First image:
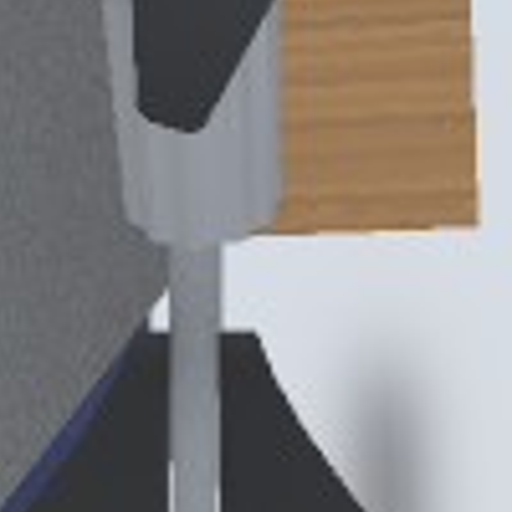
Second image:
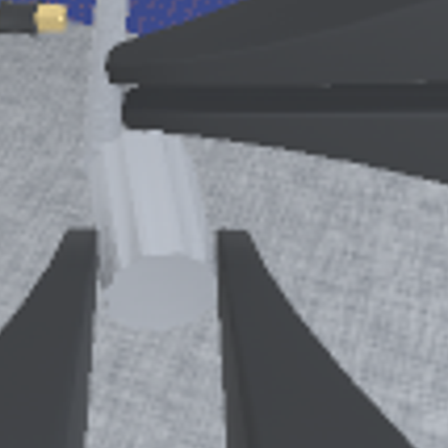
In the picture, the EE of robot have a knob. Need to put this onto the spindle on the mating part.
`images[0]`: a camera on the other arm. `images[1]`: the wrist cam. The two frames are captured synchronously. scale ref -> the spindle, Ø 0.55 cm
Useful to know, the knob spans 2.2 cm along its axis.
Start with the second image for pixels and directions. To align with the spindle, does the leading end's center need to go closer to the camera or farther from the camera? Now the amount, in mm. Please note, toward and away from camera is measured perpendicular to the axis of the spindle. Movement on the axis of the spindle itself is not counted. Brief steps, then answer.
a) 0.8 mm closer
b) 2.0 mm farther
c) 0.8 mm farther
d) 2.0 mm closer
The second image: leading end at (140, 169), spindle at (100, 166)
The first image: leading end at (201, 198), spindle at (196, 190)
Let g be the gap along the axis, d the offset away from the second image's camera, and s the offset to the right in the second image
s ≈ 5.7 mm
In the second image it looks 0.1 mm out along the axis: 0.66 g + 0.75 d - 0.02 s = 0.1
In the first image it looks 0.5 mm across the axis (right is positive): -0.97 d - 0.26 s = 0.5
Solving: g = 2.6 mm, d = -2.0 mm
=> b
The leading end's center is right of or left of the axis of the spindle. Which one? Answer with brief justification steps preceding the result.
Leading end at (140, 169), spindle at (100, 166)
Gap along the axis ≈ 2.6 mm
Pushed straight on, it lands at (140, 157)
Its miss has a component of 40.5 px right
Scale that way ≈ 7.14 px/mm
Offset = 40.5 / 7.14 = 5.7 mm
=> right
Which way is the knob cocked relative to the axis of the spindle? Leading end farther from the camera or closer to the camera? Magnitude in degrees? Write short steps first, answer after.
Leading end at (140, 169)
20 mm back along its center line: (159, 278)
If it were straight, that would be at (138, 276)
The difference has a component of 2.0 px farther from the camera
At about 5.61 px/mm, that's 2.0 / 5.61 = 0.4 mm
Its tail end leans asin(0.4 / 20) = 1° that way, so its leading end points closer to the camera
=> closer, 1°
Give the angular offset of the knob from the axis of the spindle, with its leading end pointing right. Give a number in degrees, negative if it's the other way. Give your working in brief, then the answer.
Leading end at (140, 169)
20 mm back along its center line: (159, 278)
If it were straight, that would be at (138, 276)
The difference has a component of 21.8 px right
At about 8.13 px/mm, that's 21.8 / 8.13 = 2.7 mm
Its tail end leans asin(2.7 / 20) = 8° that way, so its leading end points left
=> -8
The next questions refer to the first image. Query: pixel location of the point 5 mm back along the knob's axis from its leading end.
(198, 155)
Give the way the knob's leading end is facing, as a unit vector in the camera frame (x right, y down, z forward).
[0.06, 0.77, 0.64]
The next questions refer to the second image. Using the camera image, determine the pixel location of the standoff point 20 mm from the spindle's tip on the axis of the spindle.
(92, 270)
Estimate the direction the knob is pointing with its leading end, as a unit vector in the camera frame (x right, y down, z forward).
[-0.11, -0.65, 0.75]
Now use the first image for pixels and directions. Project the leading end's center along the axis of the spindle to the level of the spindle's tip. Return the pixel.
(201, 222)
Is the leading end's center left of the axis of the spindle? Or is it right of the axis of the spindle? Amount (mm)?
right, 0.5 mm
